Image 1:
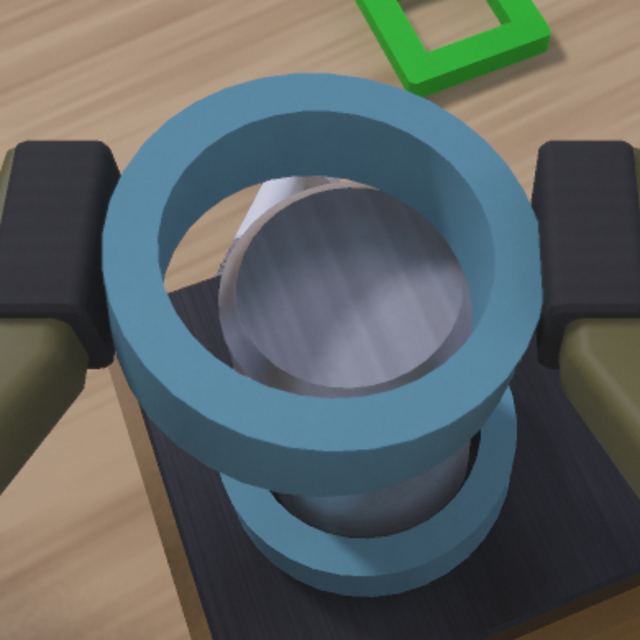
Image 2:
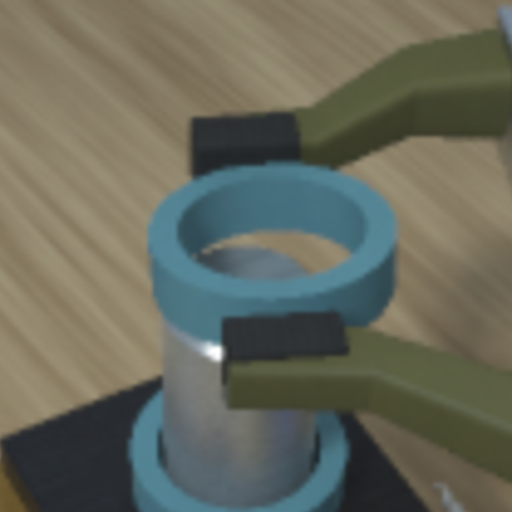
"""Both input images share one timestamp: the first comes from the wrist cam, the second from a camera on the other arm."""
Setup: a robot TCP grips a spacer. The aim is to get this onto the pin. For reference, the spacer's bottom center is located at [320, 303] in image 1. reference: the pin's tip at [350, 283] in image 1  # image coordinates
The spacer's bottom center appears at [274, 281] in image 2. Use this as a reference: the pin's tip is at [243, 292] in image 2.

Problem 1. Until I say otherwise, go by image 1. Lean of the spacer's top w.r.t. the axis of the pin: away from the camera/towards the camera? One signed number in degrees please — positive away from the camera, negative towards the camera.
1
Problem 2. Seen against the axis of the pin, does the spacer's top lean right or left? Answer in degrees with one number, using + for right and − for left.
9
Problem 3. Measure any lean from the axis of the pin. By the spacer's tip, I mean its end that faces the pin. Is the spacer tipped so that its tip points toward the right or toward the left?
Its tip points toward the left.
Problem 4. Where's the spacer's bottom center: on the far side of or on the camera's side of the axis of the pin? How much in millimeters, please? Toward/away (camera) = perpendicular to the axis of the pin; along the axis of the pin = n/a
camera's side, 3.9 mm
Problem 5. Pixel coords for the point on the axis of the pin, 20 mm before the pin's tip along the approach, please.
[336, 166]
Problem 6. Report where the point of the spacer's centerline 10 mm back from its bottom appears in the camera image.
[330, 244]
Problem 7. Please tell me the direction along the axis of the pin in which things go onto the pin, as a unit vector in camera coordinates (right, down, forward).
[0.00, 0.49, 0.87]
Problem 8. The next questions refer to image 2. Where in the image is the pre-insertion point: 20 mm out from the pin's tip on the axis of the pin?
[245, 195]
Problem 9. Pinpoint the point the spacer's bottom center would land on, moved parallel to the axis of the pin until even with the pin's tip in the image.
[273, 301]
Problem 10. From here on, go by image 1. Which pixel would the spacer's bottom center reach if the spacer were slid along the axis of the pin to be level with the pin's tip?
[323, 323]
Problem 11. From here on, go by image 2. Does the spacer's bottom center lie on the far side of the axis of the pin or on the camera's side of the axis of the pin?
camera's side
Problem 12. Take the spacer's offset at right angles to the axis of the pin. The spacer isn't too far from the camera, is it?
No, it isn't.
